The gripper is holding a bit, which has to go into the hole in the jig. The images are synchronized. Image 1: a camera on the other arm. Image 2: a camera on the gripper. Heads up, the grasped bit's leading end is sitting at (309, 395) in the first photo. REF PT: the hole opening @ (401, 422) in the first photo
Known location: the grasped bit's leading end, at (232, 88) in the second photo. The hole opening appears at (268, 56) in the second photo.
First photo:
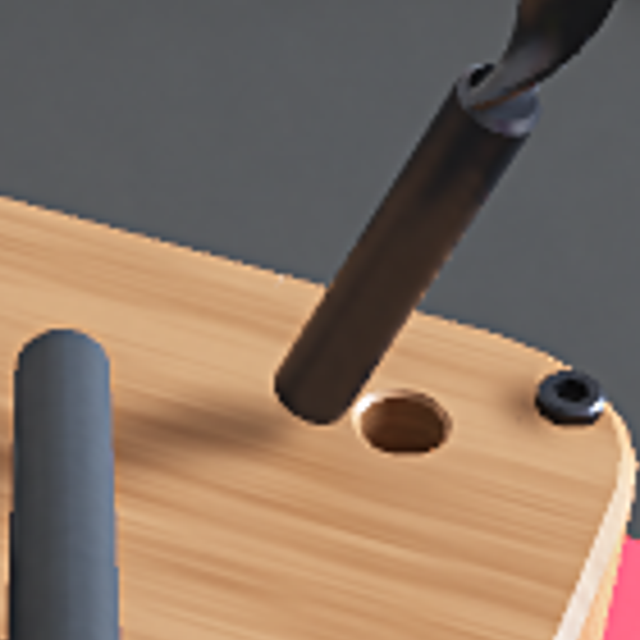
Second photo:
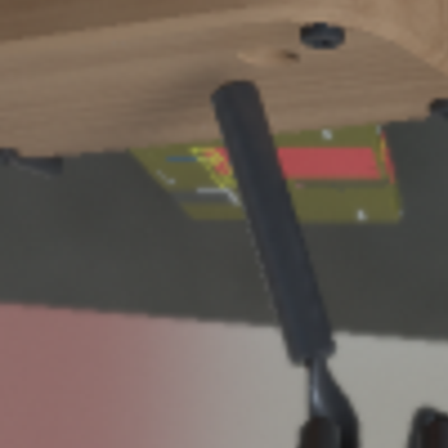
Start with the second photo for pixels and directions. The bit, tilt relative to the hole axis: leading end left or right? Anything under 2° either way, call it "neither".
left
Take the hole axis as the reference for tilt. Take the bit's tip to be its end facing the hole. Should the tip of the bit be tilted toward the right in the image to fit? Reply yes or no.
yes
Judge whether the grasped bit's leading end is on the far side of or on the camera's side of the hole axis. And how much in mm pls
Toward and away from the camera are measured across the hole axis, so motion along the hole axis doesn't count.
far side, 4.6 mm
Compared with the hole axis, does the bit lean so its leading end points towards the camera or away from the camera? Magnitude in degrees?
away, 6°
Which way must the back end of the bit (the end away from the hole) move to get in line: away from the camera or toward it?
Away from the camera
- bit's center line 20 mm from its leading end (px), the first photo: (442, 188)
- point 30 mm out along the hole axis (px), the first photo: (464, 13)
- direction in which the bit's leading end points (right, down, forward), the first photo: [-0.29, 0.53, 0.80]
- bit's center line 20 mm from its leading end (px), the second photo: (290, 280)
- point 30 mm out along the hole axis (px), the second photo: (260, 370)
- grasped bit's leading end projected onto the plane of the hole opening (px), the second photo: (233, 68)
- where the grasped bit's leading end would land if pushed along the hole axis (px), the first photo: (306, 419)
